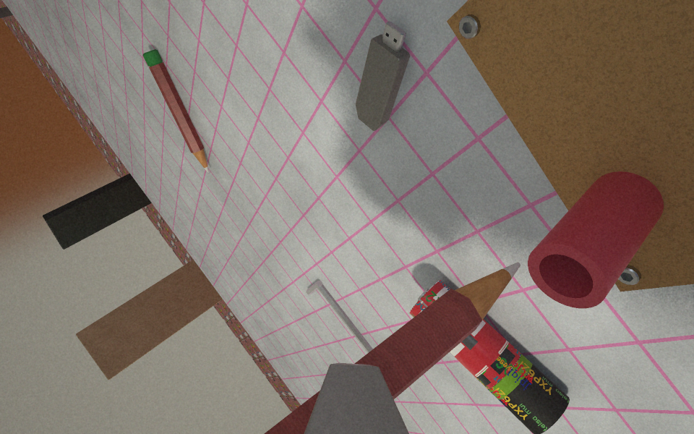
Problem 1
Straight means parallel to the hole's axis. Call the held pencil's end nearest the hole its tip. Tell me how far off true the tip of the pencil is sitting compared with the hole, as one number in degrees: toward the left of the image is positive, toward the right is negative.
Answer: -7°
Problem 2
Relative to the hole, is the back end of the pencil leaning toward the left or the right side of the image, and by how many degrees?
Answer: Toward the left side, 7 degrees
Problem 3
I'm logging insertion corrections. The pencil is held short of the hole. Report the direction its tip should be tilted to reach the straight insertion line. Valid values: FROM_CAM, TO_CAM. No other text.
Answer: FROM_CAM
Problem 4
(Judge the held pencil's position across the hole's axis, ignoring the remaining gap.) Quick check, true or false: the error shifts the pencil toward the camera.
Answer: False
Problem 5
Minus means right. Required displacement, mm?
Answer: -9 mm
